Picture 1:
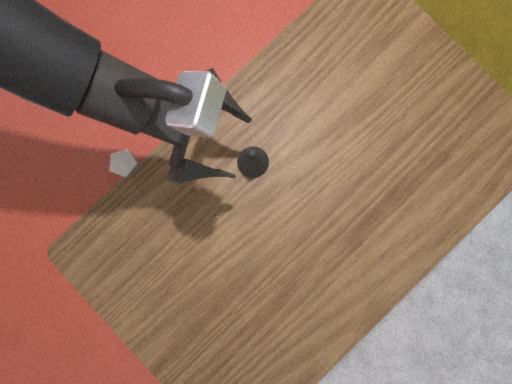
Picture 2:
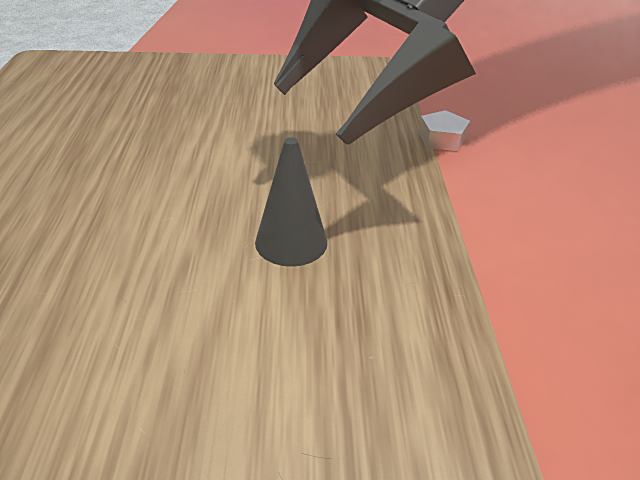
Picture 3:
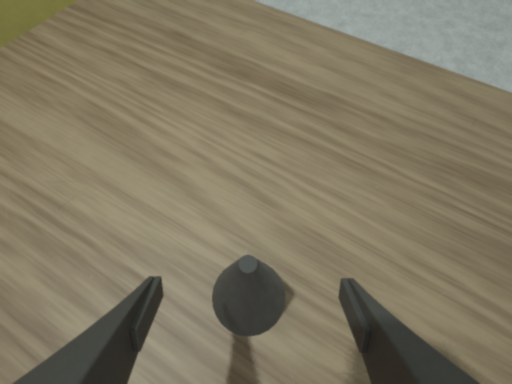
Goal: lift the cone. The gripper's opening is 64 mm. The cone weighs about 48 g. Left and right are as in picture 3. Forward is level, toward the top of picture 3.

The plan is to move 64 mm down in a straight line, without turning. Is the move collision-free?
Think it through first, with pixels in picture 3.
Path of the gripper's tip: [251, 286] to [251, 310]
Height above the table: 89 mm to 26 mm
Nothing is in the way.
Answer: Yes.
